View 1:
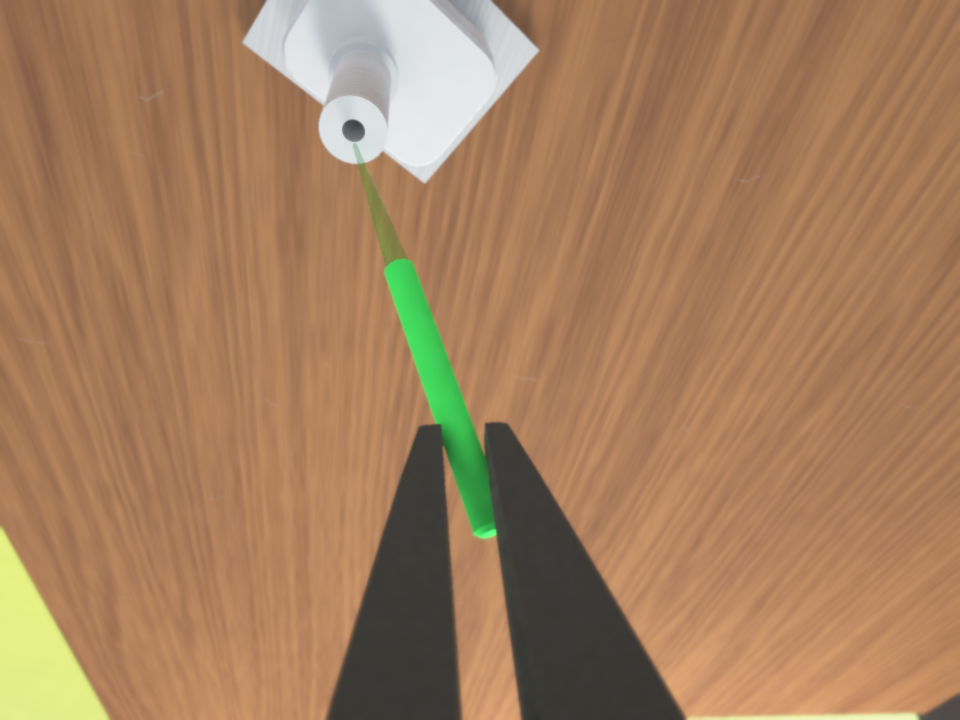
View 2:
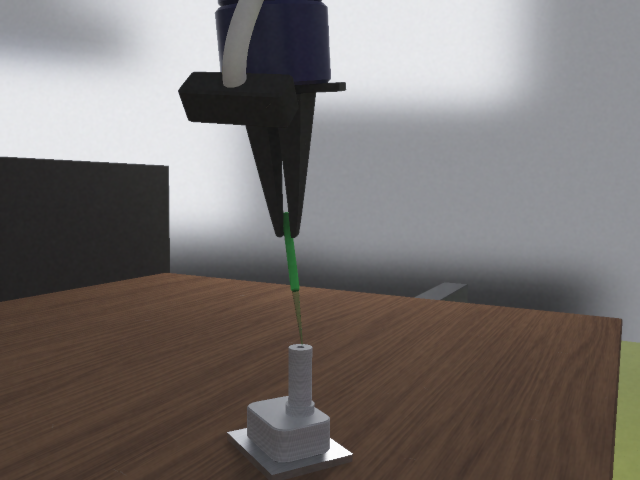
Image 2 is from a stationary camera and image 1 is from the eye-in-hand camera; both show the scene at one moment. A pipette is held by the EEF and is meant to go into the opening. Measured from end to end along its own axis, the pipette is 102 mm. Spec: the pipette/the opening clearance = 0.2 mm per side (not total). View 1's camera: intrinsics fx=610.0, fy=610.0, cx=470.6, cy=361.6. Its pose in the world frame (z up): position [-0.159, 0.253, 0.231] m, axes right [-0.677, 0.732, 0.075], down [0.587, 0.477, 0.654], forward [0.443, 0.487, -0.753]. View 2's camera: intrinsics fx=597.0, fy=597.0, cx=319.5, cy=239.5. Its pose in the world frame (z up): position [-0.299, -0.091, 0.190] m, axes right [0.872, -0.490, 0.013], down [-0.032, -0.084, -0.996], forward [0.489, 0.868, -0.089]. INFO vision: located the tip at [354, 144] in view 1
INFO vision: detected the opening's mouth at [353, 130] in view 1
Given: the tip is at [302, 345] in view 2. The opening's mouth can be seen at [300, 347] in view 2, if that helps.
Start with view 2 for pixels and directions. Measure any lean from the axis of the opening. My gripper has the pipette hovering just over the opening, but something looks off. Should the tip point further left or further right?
Further left.

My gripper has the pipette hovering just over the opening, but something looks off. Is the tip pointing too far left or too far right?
Too far right.
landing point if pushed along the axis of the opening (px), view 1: [354, 143]
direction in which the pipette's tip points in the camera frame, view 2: [0.13, 0.94, -0.31]

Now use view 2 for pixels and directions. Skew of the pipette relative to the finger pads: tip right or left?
right
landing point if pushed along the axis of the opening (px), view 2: [302, 346]
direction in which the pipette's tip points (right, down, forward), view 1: [-0.33, -0.83, 0.45]
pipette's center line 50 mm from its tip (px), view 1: [410, 300]

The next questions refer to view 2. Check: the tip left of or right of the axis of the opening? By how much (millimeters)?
right, 1.2 mm
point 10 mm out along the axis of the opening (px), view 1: [350, 146]
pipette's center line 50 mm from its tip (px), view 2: [293, 278]

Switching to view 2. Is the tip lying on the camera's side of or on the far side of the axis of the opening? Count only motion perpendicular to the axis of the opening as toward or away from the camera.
far side

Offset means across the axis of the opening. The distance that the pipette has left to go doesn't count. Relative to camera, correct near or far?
Near

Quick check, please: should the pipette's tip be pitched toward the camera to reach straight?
No

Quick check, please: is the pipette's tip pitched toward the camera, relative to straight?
Yes
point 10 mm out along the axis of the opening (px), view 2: [300, 333]

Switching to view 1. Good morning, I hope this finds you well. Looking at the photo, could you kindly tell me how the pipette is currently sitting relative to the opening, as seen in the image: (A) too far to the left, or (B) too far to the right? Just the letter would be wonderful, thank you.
B

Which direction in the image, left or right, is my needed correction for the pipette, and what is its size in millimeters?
Left, 0.8 mm
